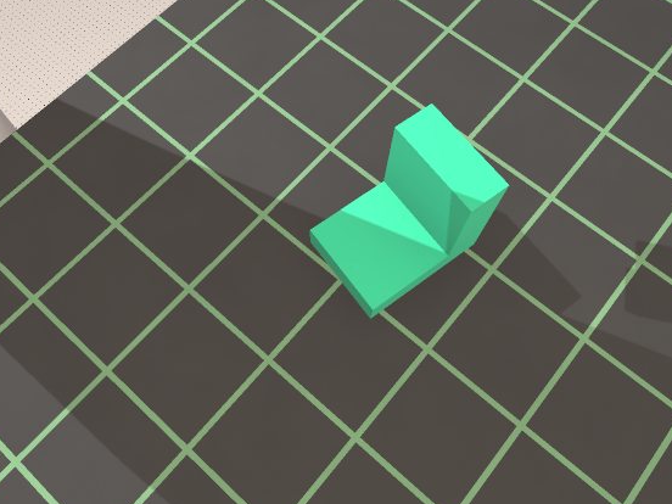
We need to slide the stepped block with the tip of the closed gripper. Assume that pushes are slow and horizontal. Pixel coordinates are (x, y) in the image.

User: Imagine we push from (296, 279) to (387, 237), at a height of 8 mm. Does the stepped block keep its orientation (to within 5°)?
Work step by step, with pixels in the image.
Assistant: In the image, it goes mostly right.
The center of mass is at (416, 210). Projected to the push's height, it's at (411, 225).
The push's line passes through the center of mass.
Pushing right, through the center of mass, slides it with almost no turn.
Answer: Yes
